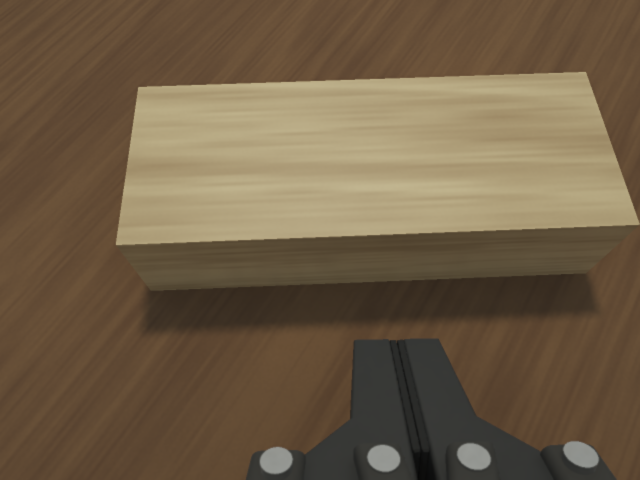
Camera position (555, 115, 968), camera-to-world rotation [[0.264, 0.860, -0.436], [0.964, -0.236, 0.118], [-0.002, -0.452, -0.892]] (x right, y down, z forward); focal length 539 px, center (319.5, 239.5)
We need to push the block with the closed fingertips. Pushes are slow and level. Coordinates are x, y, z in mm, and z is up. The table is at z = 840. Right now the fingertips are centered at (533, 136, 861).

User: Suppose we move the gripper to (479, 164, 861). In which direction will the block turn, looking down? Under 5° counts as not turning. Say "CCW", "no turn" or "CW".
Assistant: CCW

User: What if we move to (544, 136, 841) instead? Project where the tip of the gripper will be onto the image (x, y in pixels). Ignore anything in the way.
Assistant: (399, 432)
